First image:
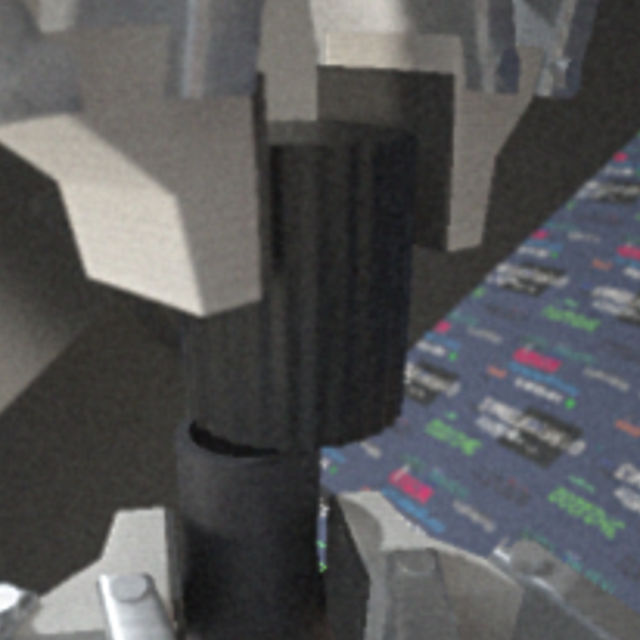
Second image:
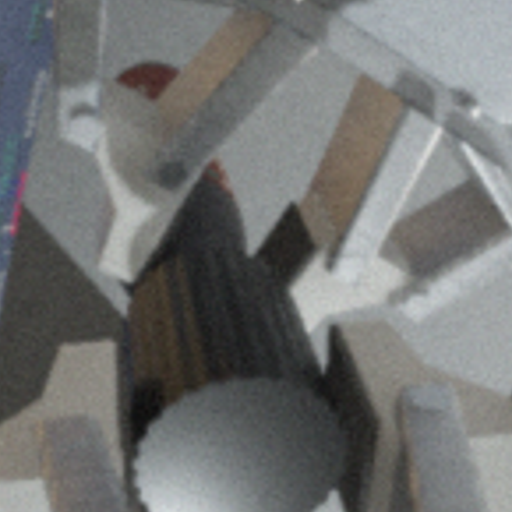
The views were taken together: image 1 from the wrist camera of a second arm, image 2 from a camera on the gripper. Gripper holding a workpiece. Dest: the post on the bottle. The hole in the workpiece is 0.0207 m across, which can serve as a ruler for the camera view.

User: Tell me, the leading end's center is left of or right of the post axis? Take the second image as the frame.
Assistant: Right
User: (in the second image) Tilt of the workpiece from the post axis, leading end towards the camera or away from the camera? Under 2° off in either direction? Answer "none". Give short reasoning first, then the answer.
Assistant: Leading end at (211, 325)
30 mm back along its center line: (240, 457)
If it were straight, that would be at (239, 458)
The difference has a component of 0.5 px towards the camera
At about 6.28 px/mm, that's 0.5 / 6.28 = 0.1 mm
Its rear end leans asin(0.1 / 30) = 0° that way
Answer: none
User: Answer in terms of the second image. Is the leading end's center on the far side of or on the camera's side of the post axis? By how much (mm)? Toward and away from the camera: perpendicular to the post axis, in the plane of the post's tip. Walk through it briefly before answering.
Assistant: The second image: leading end at (211, 325), post at (198, 352)
The first image: leading end at (294, 398), post at (248, 428)
Let g be the gap along the axis, d the offset away from the second image's camera, and s the offset to the right in the second image
s ≈ 2.8 mm
In the second image it looks -3.5 mm out along the axis: 0.56 g + 0.83 d - 0.01 s = -3.5
In the first image it looks 3.5 mm out along the axis: 0.89 g + 0.31 d - 0.34 s = 3.5
Solving: g = 8.4 mm, d = -9.9 mm
Answer: Camera's side, 9.9 mm
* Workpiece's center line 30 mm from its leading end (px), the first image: (291, 145)
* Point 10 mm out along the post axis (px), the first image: (247, 359)
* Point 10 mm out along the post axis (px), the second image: (204, 388)
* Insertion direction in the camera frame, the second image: [-0.07, -0.62, 0.78]
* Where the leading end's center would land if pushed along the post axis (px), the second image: (205, 297)
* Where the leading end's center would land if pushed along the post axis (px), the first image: (293, 459)
